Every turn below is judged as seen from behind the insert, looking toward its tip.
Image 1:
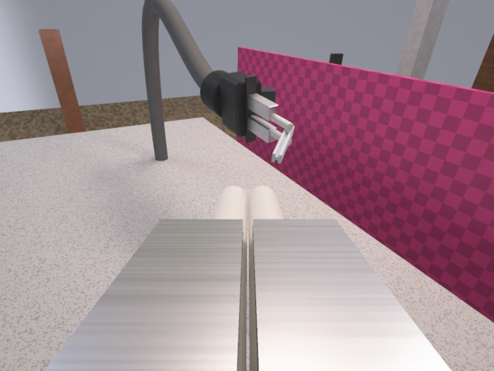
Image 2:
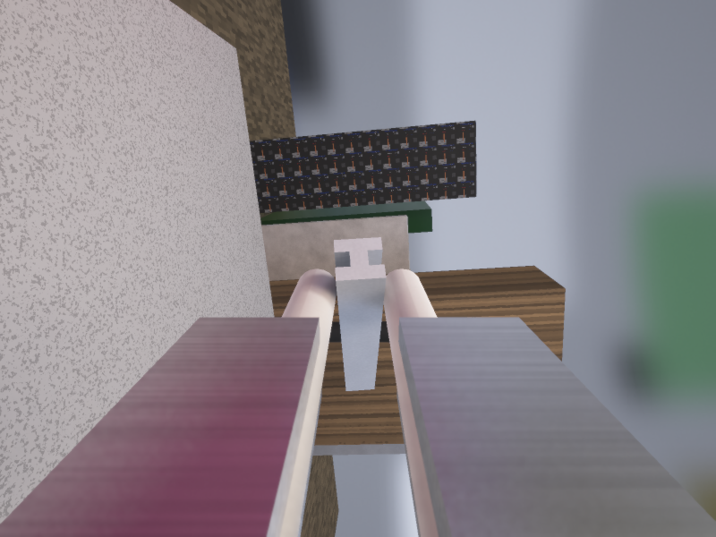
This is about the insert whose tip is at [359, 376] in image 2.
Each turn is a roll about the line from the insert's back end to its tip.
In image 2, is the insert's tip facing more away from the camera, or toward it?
away
